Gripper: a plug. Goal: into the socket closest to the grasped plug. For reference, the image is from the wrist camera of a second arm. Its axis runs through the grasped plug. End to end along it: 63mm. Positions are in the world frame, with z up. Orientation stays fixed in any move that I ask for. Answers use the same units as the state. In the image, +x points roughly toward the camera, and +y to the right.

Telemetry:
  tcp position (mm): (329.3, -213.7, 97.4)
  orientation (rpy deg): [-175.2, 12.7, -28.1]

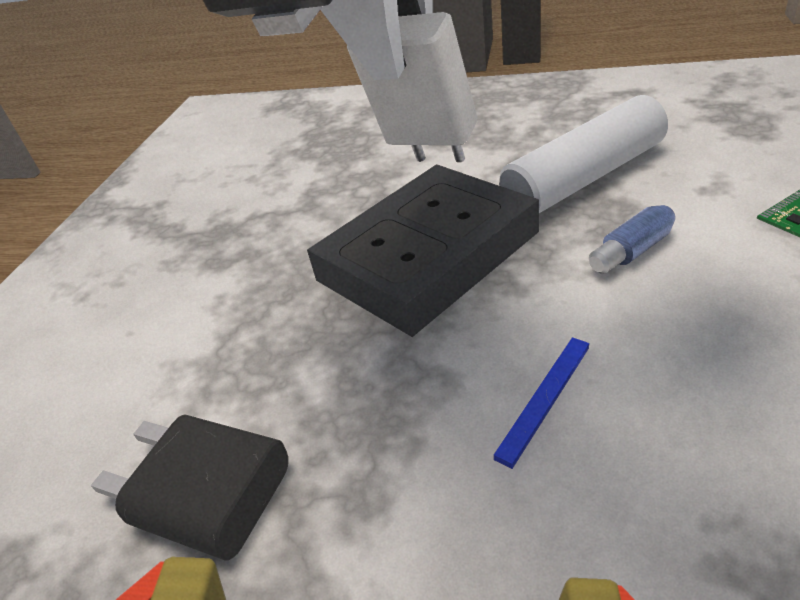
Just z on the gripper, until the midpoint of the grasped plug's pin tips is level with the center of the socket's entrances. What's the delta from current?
(0.0, 0.0, -26.7)
